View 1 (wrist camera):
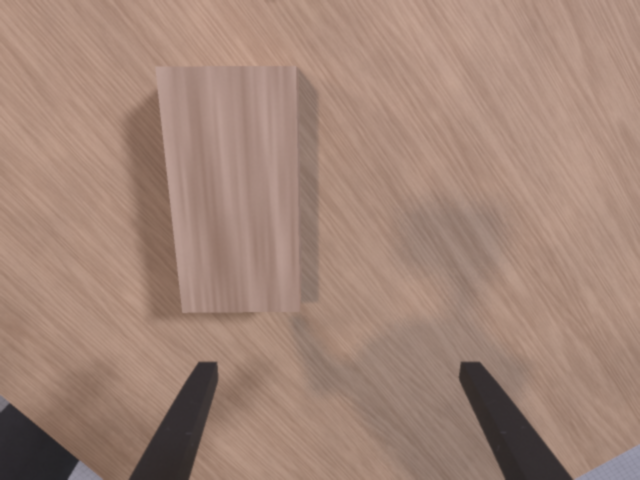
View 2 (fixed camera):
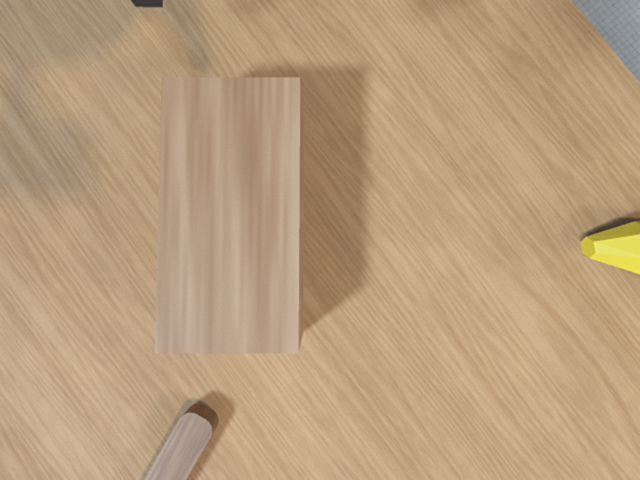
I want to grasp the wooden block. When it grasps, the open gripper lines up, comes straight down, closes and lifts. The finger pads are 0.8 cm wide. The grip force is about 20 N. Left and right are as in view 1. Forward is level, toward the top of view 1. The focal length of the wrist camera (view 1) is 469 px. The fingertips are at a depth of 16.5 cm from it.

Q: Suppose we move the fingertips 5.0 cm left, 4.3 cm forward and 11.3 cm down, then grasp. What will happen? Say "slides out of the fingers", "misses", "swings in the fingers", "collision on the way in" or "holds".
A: holds
